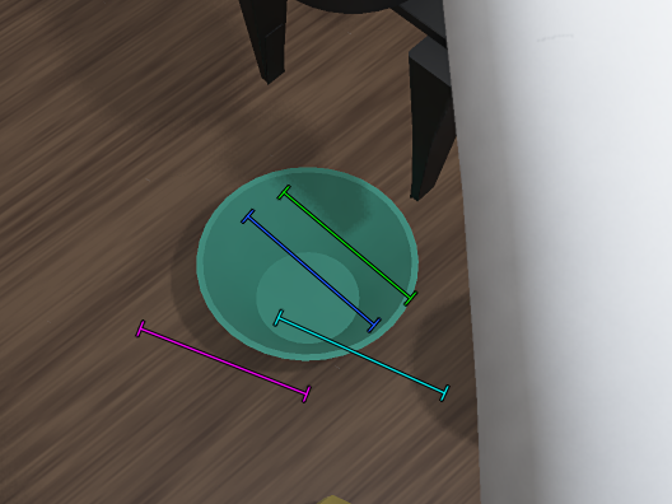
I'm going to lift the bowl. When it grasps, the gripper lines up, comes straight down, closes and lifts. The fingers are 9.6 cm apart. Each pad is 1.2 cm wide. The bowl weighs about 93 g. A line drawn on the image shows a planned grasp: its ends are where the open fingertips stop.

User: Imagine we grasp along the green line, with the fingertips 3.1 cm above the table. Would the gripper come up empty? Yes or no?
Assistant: Yes
